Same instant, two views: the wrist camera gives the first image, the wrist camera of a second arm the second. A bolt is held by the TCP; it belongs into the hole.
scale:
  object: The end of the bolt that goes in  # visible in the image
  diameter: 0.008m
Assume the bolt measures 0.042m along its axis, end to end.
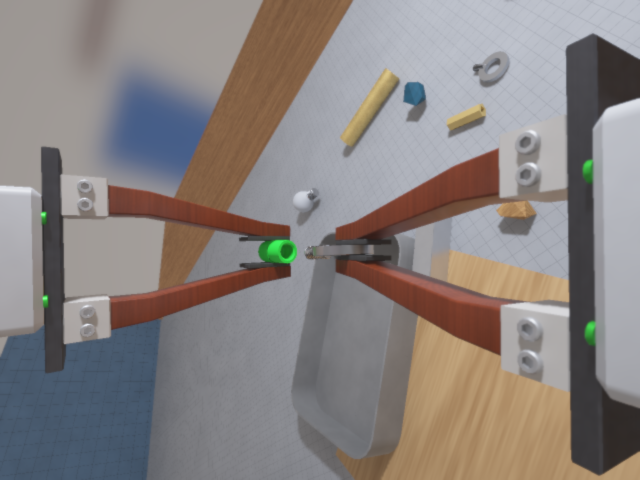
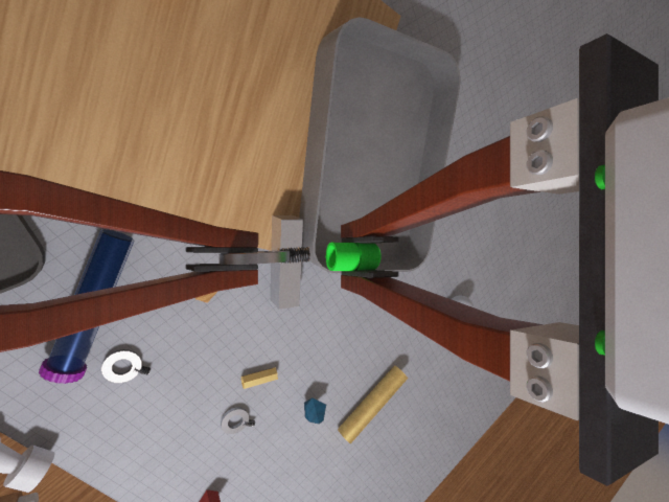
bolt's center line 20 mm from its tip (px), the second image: (267, 256)
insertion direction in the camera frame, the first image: [-0.65, 0.01, 0.76]

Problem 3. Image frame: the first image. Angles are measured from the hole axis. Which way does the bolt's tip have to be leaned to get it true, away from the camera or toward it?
Away

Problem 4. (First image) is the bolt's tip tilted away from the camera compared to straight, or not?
no

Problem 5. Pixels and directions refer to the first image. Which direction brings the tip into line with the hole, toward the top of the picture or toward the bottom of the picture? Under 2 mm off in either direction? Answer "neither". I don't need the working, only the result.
neither
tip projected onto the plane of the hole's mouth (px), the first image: (301, 252)
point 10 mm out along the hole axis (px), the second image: (311, 256)
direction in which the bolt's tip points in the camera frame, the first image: [-0.74, 0.06, 0.67]
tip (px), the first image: (308, 252)
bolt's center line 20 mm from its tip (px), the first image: (334, 251)

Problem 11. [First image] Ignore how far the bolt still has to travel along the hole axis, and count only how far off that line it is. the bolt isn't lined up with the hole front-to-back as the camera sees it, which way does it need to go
forward, toward the camera

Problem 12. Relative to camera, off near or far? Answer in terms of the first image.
Far
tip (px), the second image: (308, 254)
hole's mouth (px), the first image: (287, 251)
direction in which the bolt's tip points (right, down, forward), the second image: [0.96, -0.05, 0.28]

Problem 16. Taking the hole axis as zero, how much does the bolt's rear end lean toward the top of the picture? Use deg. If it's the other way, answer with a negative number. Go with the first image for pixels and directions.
3

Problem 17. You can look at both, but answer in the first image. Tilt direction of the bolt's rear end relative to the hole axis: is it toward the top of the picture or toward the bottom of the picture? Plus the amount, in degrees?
3 deg up
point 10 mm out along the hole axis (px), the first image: (297, 251)
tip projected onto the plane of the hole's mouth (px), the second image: (323, 254)
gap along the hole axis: 7.8 mm
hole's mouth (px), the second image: (331, 256)
